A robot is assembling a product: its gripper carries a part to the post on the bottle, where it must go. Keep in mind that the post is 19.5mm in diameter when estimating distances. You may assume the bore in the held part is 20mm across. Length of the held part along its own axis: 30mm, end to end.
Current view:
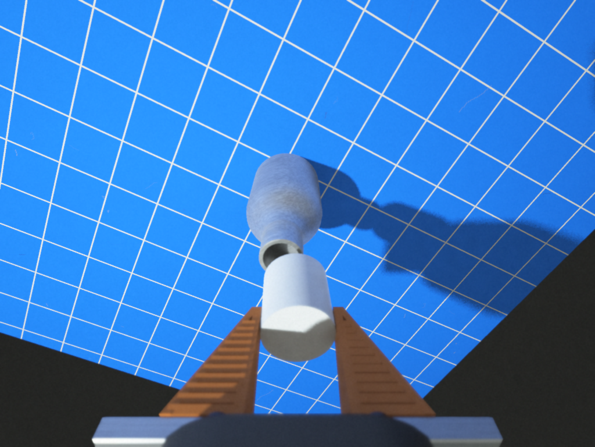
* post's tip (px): (281, 258)
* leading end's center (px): (295, 279)
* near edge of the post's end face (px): (281, 239)
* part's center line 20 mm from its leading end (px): (297, 313)
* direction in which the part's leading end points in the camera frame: [-0.04, -0.48, 0.88]
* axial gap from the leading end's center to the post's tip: 14.2 mm
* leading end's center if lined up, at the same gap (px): (279, 278)
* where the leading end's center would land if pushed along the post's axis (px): (295, 259)
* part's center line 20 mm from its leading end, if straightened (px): (295, 313)
